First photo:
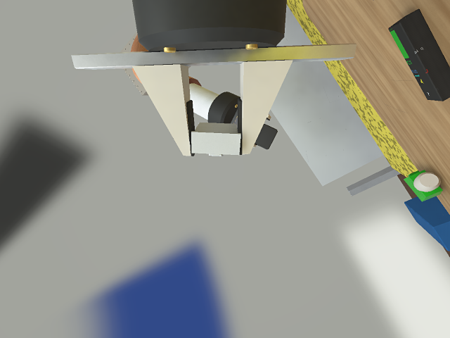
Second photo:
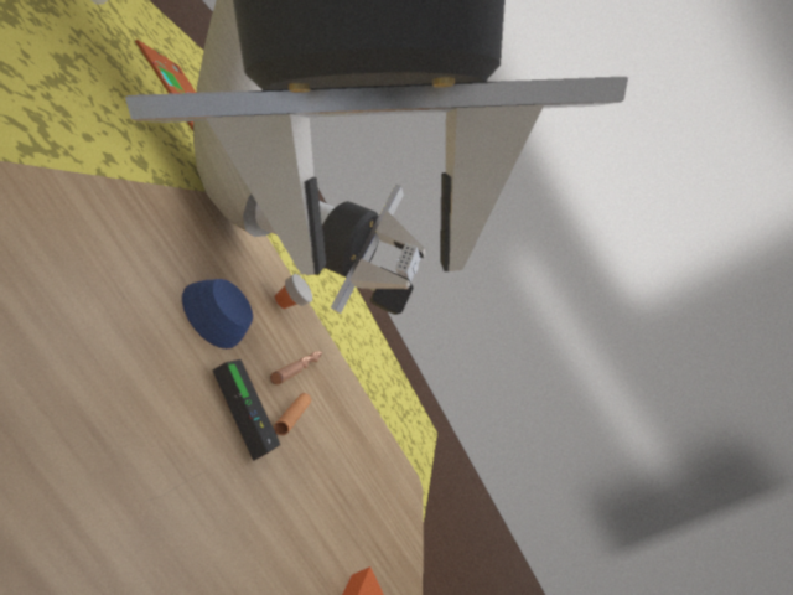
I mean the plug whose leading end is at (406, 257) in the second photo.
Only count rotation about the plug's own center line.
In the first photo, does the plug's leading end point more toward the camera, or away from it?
away
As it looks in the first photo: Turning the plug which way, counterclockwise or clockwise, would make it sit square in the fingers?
counterclockwise
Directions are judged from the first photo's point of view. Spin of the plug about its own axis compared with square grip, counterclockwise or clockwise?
clockwise
